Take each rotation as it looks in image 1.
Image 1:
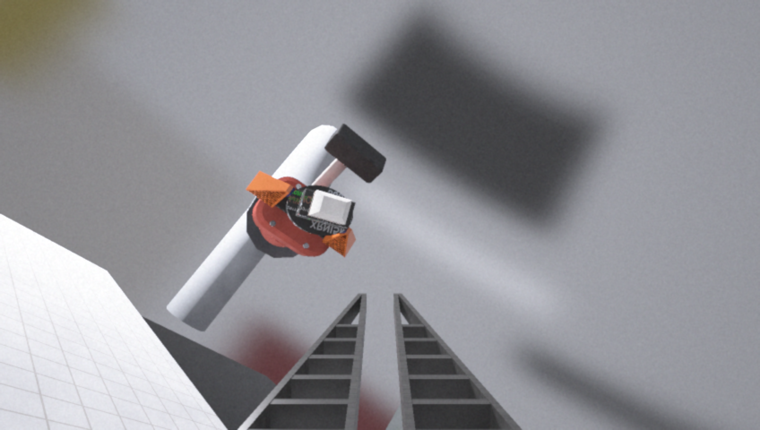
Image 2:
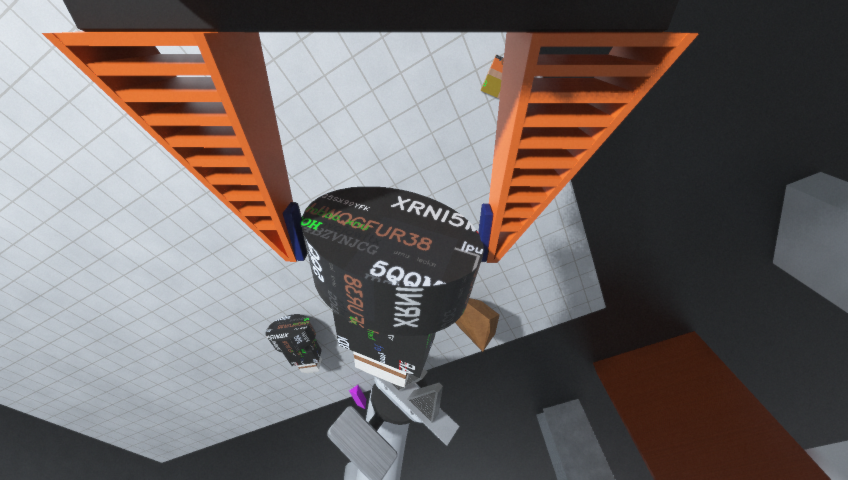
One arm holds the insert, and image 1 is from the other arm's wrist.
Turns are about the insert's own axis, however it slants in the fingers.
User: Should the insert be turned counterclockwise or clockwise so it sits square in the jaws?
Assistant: Clockwise
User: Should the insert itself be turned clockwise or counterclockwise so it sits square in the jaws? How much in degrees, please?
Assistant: Clockwise, 19.1°
